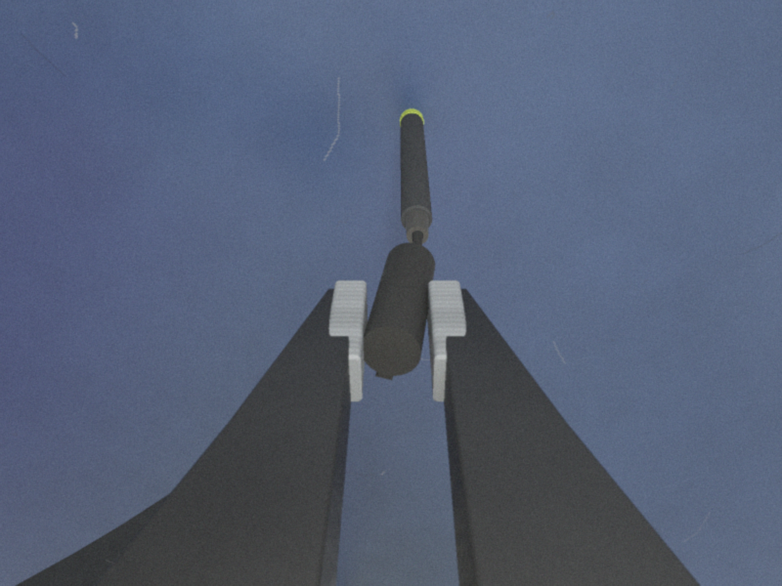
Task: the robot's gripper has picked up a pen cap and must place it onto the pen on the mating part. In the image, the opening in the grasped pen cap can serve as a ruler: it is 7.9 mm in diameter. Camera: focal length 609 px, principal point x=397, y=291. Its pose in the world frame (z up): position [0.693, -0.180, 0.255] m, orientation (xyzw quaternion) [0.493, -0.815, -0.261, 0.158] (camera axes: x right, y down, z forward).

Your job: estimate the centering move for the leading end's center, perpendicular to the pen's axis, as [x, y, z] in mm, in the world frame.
[-12.5, 3.5, 0.0]
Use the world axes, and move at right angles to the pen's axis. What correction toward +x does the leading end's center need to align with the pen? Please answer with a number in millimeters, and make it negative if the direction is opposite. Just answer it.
-12.5
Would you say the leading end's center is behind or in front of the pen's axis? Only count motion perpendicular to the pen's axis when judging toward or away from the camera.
In front
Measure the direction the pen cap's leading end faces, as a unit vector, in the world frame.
[-0.12, -0.09, -0.99]
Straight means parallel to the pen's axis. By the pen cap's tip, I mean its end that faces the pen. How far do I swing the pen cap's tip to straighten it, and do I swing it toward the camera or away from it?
4.0°, toward the camera
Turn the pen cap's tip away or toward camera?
toward
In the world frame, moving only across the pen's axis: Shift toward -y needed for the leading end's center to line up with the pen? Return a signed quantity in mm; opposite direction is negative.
-3.5
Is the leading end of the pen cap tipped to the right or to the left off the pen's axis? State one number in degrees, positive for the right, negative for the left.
7.2
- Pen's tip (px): x=418, y=246
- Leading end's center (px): x=410, y=263
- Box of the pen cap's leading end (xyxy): [386, 241, 435, 284]
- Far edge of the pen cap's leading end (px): x=411, y=284
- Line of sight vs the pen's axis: 31.4°
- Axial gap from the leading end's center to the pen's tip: 28.5 mm
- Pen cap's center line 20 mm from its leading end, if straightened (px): x=412, y=316
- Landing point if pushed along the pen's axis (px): x=409, y=206
